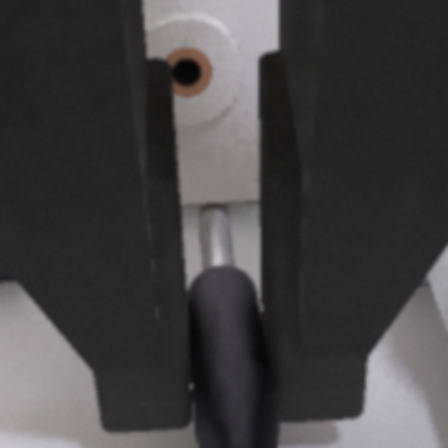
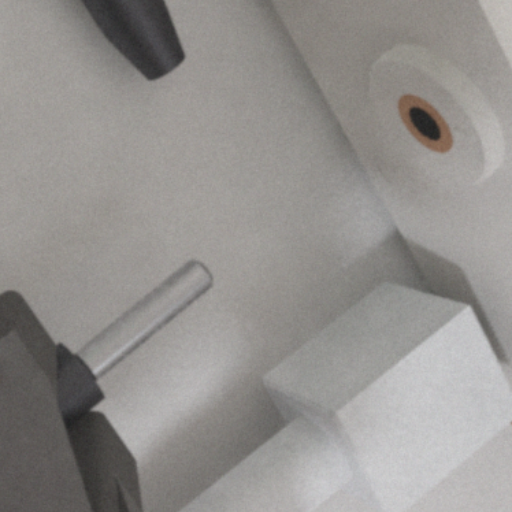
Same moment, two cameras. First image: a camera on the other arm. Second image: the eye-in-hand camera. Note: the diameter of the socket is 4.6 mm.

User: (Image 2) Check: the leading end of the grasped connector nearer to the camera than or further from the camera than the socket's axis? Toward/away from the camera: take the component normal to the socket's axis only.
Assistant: Further
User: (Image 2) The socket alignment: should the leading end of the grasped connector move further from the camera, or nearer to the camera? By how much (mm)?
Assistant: 11.6 mm nearer
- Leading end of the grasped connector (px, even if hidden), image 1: (213, 222)
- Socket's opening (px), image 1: (186, 72)
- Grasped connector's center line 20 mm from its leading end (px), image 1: (223, 306)
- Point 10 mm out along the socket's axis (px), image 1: (187, 94)
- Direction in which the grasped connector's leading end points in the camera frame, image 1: [-0.03, -0.22, 0.97]
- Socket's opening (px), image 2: (425, 123)
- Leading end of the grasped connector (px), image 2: (204, 269)
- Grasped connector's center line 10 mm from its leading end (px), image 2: (137, 325)
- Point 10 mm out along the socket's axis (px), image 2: (357, 179)
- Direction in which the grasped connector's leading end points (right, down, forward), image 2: [0.77, -0.61, 0.16]
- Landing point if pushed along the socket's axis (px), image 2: (371, 134)
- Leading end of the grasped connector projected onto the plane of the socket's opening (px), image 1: (207, 146)
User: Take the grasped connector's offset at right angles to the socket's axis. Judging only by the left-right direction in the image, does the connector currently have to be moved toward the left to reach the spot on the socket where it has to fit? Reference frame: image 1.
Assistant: Yes
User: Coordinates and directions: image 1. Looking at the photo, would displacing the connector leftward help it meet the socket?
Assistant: Yes
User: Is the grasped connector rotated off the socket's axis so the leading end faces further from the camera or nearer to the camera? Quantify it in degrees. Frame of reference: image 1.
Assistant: 2 deg nearer
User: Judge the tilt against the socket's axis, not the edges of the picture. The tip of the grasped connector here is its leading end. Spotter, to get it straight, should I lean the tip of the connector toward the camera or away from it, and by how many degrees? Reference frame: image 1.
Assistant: Away from the camera, 2°
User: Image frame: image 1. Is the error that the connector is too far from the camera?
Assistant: Yes
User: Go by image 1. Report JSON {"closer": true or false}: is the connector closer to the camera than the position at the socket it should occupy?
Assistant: {"closer": false}
